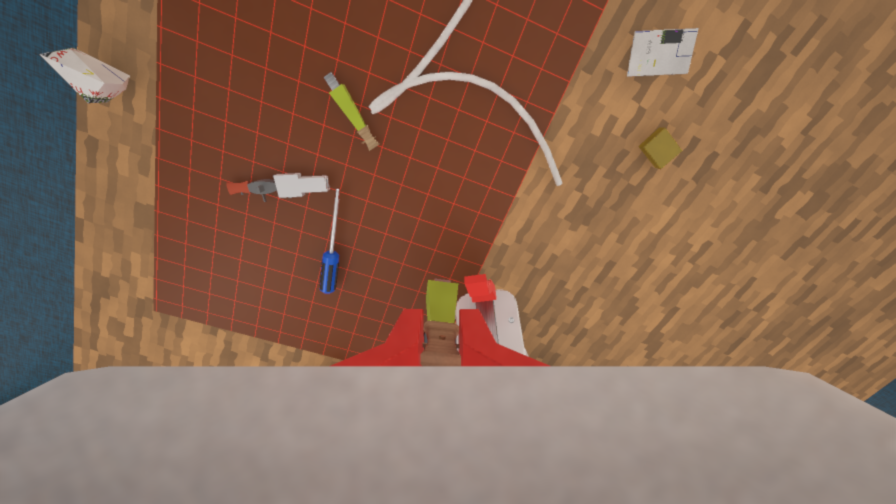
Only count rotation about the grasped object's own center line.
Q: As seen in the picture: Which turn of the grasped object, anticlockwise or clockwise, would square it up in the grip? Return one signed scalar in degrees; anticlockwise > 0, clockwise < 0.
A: 7

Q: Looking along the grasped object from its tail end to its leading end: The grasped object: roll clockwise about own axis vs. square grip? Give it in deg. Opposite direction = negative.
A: 7
